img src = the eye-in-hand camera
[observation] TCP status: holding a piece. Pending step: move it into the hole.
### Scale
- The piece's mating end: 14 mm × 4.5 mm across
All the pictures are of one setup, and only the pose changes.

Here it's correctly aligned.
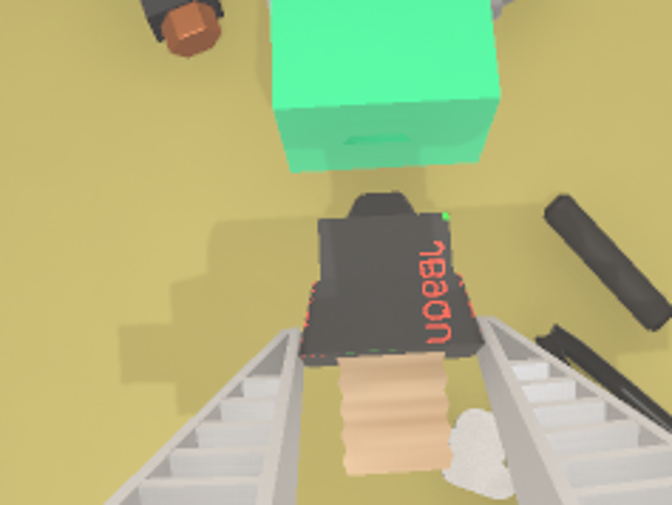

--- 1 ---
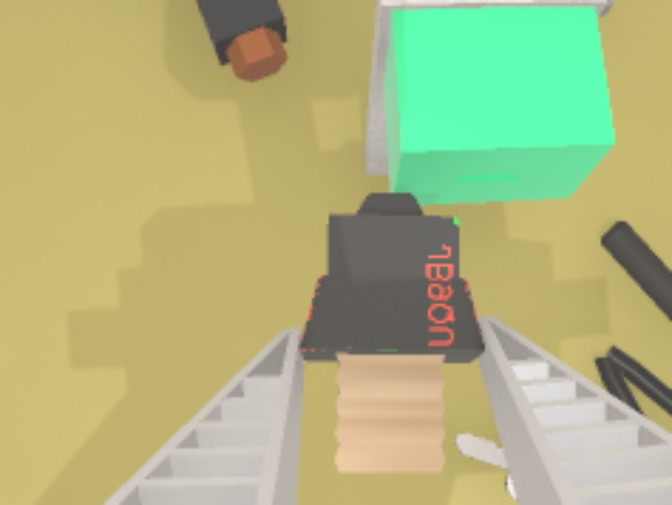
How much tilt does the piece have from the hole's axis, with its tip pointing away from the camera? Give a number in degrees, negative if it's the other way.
1
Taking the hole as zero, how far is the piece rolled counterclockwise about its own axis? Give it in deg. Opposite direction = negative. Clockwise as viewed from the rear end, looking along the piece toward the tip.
0
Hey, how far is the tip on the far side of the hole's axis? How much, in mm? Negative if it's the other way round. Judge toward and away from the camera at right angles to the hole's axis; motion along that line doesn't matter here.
-10.6
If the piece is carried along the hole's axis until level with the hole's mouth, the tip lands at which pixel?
(389, 170)

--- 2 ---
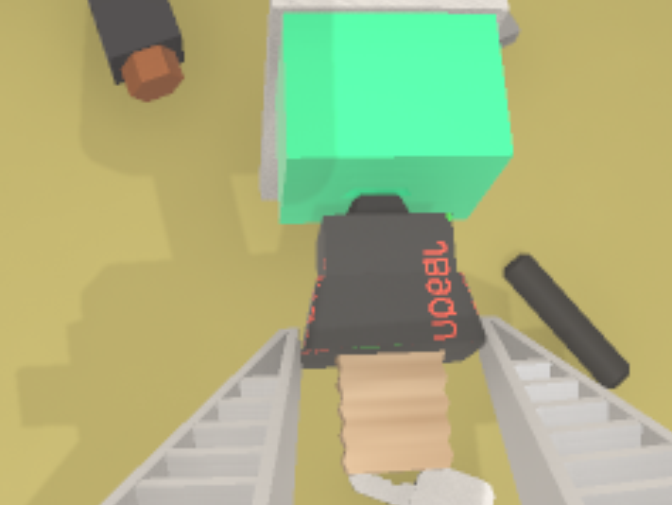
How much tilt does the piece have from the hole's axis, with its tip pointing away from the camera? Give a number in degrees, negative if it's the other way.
0
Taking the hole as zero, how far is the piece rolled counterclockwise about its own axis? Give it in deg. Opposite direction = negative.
0
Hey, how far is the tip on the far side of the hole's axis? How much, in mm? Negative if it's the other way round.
0.0
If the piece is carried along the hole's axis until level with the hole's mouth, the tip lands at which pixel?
(378, 192)

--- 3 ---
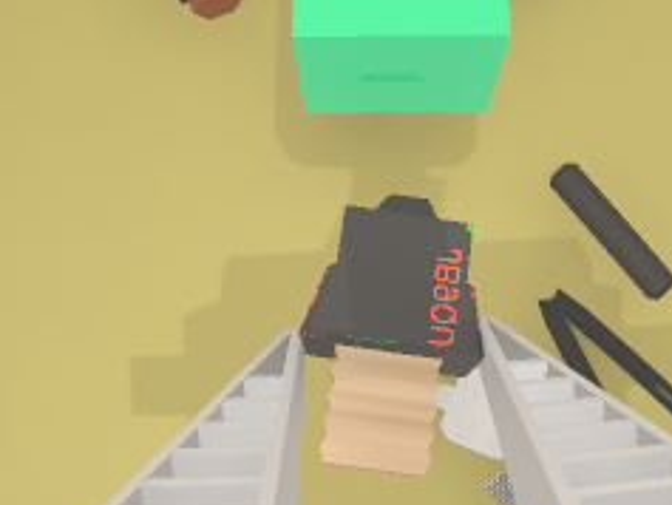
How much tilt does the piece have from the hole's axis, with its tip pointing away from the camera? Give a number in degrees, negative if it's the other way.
4
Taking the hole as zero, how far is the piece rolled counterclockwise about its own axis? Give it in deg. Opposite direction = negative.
-3
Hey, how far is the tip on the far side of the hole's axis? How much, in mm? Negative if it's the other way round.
0.3
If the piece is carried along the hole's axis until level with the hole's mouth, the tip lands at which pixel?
(405, 77)

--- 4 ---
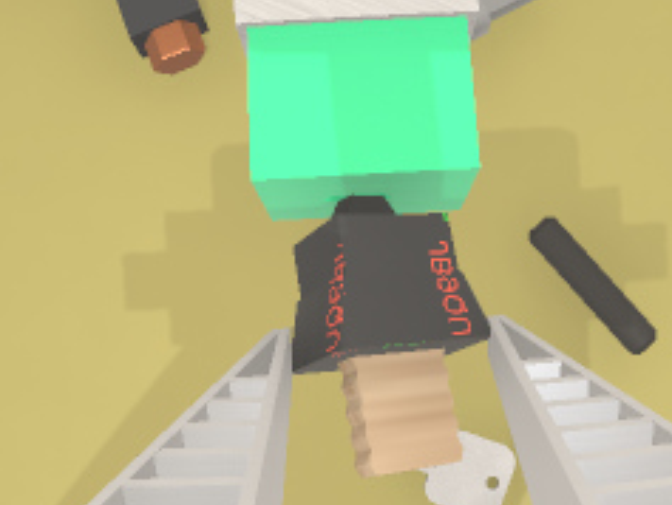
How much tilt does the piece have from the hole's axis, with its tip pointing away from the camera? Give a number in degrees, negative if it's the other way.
5
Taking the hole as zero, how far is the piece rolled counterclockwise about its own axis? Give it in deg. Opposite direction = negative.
-29
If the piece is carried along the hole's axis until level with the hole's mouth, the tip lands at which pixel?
(363, 195)

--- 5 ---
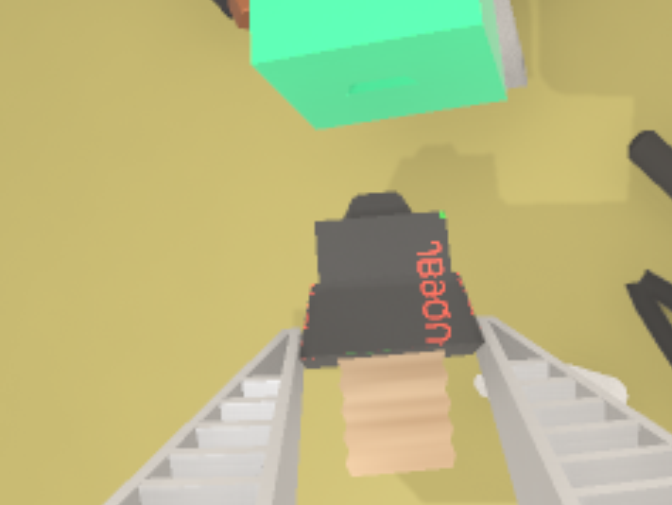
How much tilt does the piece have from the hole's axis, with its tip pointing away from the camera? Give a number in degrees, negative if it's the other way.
0
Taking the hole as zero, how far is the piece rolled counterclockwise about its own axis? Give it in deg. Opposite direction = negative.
-14
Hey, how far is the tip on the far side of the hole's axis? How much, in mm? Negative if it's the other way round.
10.5
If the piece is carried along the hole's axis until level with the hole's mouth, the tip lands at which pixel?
(368, 104)

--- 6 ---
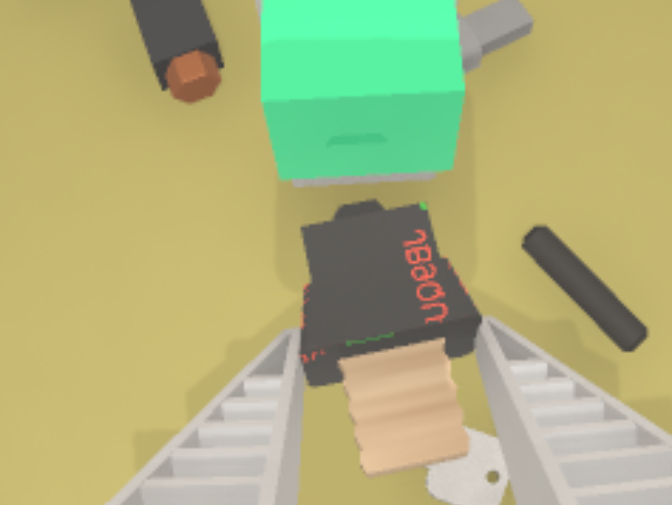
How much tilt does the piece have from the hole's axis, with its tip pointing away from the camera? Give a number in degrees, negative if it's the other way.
4
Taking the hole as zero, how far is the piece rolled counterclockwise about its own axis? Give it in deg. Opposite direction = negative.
0
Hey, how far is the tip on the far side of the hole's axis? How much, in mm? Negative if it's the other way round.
-10.9
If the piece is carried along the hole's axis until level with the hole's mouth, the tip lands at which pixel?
(353, 116)

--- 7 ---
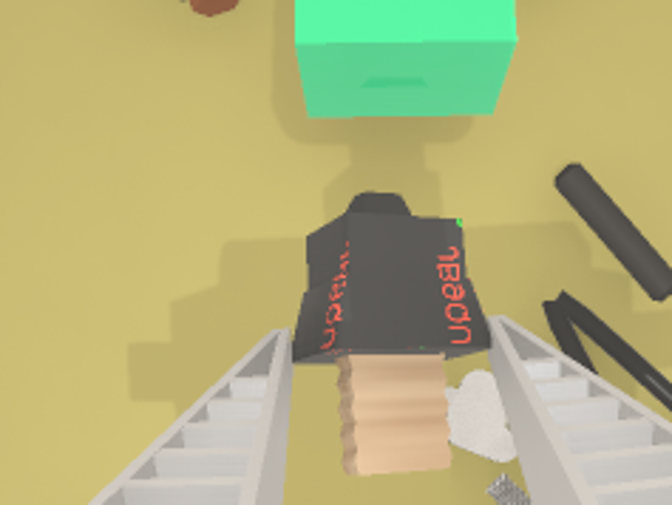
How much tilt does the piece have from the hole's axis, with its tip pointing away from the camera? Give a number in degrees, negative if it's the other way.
0
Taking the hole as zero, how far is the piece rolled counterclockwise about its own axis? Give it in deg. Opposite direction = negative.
-26
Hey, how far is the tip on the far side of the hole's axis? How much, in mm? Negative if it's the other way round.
-0.2
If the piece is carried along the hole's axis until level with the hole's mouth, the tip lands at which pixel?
(378, 82)
